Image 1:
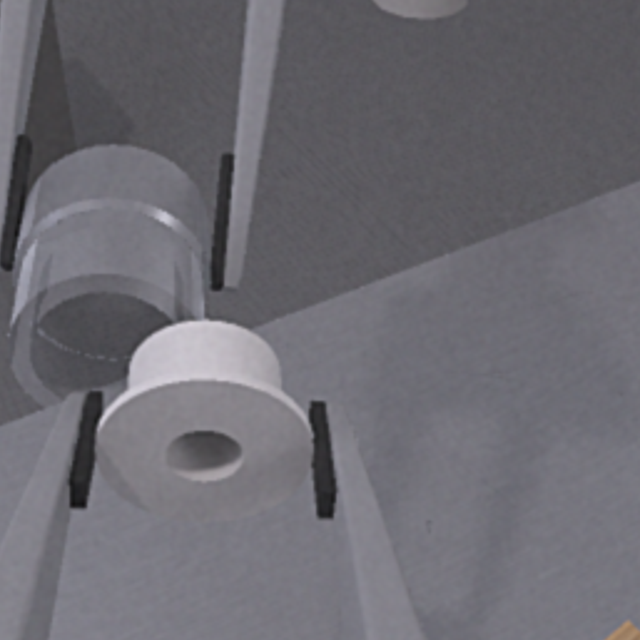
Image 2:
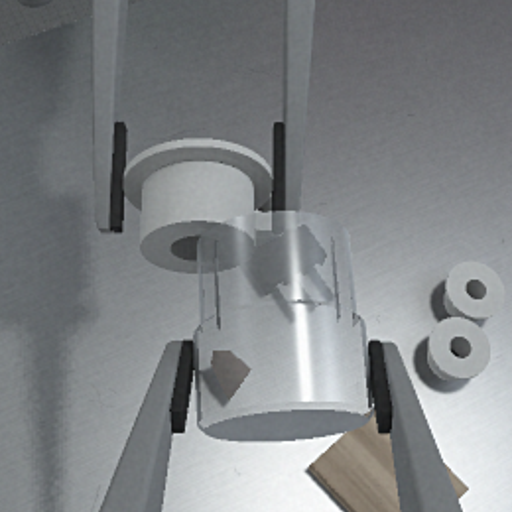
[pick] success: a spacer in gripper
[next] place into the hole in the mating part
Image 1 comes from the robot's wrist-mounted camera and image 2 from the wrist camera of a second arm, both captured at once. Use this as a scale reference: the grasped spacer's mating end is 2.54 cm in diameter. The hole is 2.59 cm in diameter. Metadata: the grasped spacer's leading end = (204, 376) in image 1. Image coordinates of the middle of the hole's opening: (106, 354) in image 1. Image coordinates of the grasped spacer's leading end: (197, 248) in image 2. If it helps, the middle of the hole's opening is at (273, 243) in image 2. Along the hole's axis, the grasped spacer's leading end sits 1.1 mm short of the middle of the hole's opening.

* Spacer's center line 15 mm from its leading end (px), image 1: (204, 444)
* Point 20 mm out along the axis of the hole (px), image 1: (101, 438)
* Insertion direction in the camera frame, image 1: [-0.05, -0.64, 0.77]
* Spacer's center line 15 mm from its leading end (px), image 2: (197, 190)
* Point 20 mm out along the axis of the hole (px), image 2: (267, 162)
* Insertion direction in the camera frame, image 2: [0.07, 0.96, -0.26]
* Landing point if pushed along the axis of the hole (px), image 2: (198, 253)
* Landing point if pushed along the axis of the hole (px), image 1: (204, 372)
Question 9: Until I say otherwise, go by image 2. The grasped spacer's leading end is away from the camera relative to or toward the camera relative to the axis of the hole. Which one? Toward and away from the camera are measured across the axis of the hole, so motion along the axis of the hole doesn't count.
Away
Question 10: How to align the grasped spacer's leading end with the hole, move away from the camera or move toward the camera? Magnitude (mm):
Toward, 3 mm
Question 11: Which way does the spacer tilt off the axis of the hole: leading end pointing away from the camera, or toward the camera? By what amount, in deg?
Toward, 4°
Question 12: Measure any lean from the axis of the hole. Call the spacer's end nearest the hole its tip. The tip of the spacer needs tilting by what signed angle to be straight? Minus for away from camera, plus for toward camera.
-4°
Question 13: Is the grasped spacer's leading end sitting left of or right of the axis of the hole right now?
Left
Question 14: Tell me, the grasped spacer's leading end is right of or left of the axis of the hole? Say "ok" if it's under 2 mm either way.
Left
